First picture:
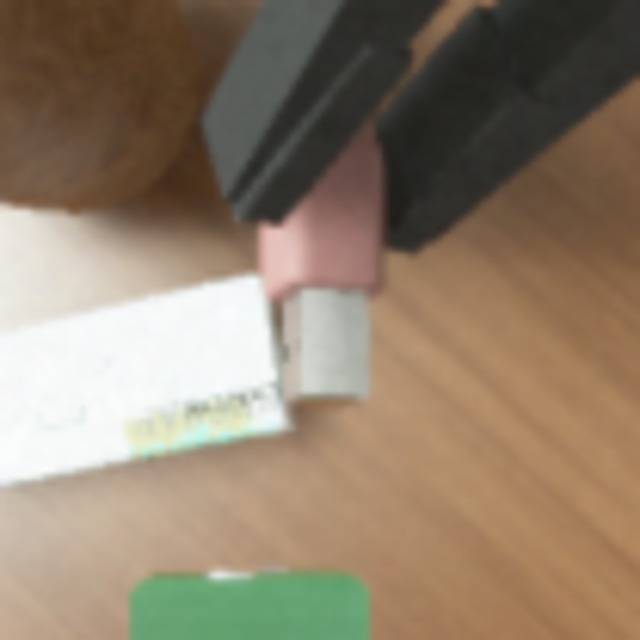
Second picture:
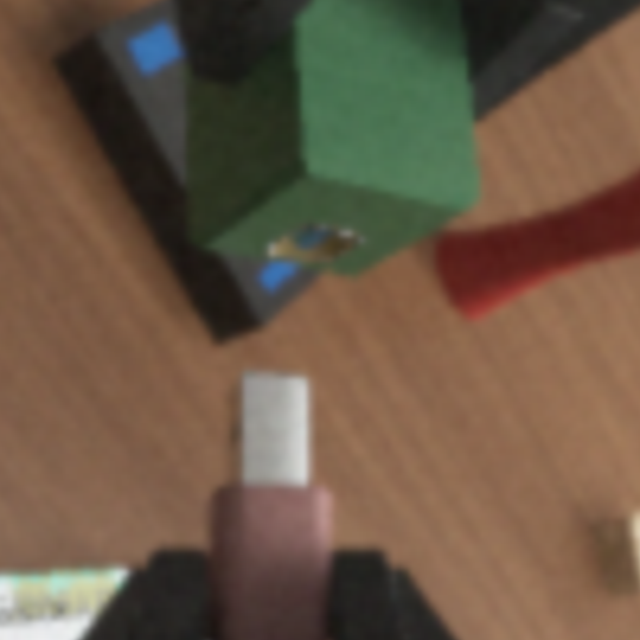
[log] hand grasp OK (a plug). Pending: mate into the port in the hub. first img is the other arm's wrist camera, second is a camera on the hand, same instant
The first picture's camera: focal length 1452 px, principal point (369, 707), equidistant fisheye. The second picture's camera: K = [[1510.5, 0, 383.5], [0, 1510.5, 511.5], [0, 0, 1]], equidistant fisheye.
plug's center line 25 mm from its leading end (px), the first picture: (322, 187)
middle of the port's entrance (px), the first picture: (245, 572)
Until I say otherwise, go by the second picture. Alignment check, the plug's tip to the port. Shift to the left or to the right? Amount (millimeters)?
right, 6.3 mm
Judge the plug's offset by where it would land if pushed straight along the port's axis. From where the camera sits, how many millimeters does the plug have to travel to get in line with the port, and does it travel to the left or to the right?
6.3 mm, to the right
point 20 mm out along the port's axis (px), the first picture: (242, 392)
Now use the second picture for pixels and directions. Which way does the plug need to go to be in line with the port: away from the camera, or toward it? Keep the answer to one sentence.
It needs to go away from the camera.
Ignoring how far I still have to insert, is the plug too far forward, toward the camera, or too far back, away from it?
It's too far forward.
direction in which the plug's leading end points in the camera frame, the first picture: [0.00, 1.00, 0.03]
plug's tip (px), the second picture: (268, 382)
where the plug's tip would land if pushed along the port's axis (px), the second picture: (259, 225)
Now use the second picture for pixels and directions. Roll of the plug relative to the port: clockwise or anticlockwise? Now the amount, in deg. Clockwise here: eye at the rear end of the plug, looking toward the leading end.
Can't tell exactly from this view: probably between 7 degrees anticlockwise and 44 degrees anticlockwise. I'd look again from closer, or from another side.
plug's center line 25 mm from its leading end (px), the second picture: (267, 613)
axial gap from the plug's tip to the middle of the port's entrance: 18.6 mm
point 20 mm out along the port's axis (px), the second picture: (327, 408)
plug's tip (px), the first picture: (322, 402)
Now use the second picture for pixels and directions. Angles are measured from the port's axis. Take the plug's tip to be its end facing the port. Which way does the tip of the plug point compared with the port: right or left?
Right
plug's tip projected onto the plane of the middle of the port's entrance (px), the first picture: (324, 571)
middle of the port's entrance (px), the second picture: (316, 244)
